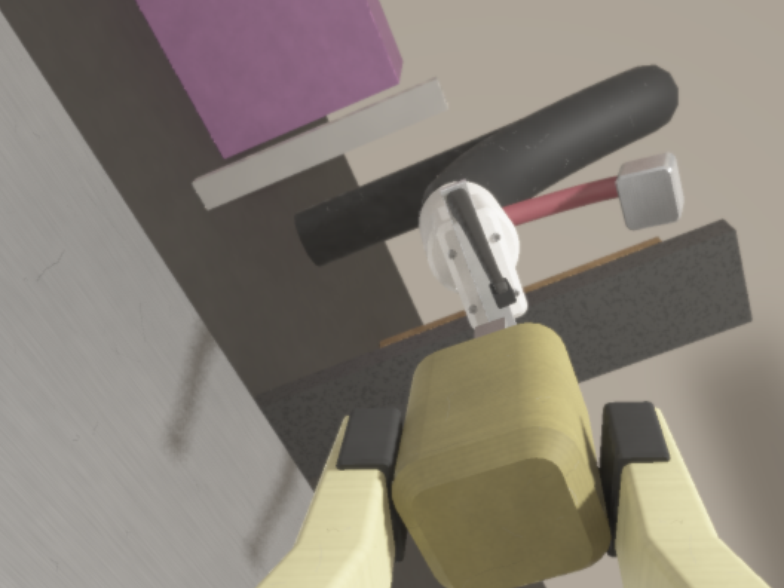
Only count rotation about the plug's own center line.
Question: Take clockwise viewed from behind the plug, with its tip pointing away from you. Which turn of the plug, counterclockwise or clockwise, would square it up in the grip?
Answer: Clockwise
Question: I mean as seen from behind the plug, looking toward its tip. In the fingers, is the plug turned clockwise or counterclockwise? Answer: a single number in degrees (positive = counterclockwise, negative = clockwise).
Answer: 18.9
